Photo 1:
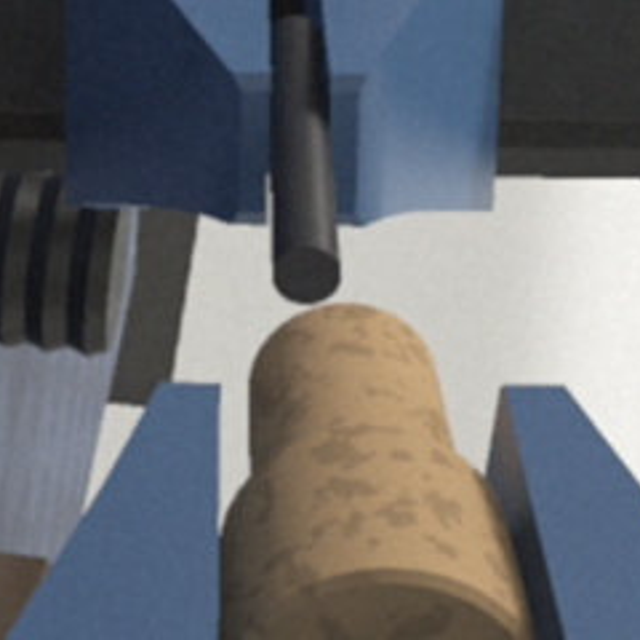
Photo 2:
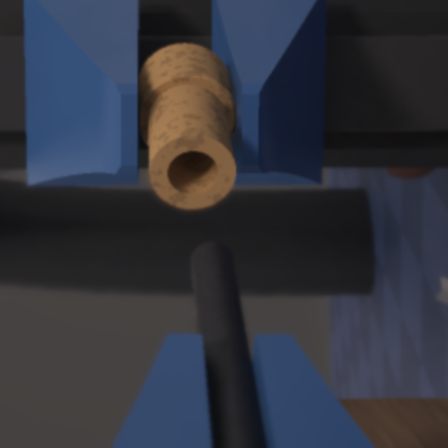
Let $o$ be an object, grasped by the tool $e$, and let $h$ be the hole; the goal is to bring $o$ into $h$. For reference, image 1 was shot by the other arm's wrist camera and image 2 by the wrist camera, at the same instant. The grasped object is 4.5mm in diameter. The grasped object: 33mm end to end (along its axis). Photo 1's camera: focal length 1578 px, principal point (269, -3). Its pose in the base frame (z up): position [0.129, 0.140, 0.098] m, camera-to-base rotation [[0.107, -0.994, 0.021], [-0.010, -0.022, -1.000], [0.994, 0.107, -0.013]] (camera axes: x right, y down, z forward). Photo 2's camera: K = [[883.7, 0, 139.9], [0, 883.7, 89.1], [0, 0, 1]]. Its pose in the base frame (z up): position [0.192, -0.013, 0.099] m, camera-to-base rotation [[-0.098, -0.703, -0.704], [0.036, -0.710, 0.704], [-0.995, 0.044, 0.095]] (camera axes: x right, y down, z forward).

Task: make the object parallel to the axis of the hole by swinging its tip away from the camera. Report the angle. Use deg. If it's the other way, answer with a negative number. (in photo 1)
-7.0
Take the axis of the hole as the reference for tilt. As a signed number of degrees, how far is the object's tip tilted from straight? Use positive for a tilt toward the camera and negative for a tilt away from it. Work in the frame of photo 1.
-7.0°
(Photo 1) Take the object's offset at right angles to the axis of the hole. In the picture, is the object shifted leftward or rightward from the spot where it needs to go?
It's shifted leftward.
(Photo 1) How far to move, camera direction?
1.2 mm toward the camera.
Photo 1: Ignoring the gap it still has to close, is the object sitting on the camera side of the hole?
No
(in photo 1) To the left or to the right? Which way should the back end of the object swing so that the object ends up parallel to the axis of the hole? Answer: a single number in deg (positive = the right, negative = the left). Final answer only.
-1.5
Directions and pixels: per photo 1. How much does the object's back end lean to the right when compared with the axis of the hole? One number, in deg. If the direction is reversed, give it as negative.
1.5
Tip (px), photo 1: (306, 276)
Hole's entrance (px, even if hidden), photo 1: (342, 387)
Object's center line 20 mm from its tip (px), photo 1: (298, 120)
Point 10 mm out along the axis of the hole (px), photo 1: (331, 297)
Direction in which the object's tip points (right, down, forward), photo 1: [0.01, 0.42, -0.91]
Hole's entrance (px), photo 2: (192, 172)
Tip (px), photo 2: (212, 260)
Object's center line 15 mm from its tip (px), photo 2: (223, 347)
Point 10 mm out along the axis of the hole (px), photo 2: (197, 221)
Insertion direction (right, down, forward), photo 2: [0.00, -0.44, 0.90]
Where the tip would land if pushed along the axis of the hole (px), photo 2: (202, 182)
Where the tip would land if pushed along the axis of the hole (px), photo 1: (319, 409)
